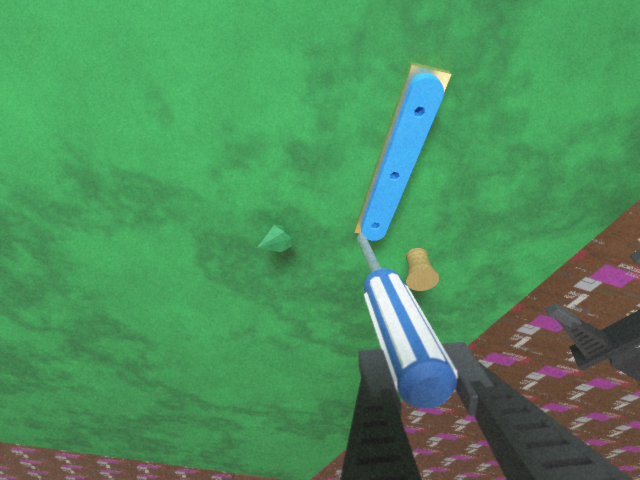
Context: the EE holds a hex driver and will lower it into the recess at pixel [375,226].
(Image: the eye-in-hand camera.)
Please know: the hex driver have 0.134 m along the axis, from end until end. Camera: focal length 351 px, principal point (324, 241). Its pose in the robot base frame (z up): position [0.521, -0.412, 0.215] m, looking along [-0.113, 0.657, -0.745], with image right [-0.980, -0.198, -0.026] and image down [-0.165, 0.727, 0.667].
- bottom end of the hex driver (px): (361, 237)
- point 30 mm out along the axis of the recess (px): (379, 254)
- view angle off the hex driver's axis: 23°
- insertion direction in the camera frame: [0.03, -0.67, 0.74]
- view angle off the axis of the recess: 40°
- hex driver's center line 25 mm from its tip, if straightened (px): (363, 264)
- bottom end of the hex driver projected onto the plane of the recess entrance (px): (359, 214)
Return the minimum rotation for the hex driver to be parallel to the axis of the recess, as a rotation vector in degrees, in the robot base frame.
[-21, 1, 0]
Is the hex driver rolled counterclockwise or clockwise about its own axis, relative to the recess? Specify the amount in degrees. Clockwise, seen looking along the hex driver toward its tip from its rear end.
Can't tell exactly from this view: somewhere between 0° and 38° counterclockwise. A closer look or another angle would help.
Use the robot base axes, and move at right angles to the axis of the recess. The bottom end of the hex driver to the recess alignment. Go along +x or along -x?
-x
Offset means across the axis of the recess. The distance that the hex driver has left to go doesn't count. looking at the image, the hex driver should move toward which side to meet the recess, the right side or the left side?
the right side
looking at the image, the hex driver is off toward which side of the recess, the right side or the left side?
the left side
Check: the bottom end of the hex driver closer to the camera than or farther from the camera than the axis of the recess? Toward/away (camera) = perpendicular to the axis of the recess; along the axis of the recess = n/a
closer
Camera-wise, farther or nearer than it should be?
Nearer
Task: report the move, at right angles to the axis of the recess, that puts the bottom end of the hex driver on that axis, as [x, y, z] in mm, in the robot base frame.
[-14.2, 7.4, 0.0]
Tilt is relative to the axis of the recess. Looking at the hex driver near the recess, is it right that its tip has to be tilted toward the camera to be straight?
Yes
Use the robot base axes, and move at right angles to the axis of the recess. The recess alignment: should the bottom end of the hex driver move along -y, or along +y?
+y
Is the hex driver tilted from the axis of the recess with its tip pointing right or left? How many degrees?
8° left
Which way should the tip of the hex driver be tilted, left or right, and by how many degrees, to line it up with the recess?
Right, 8 degrees
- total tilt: 21°
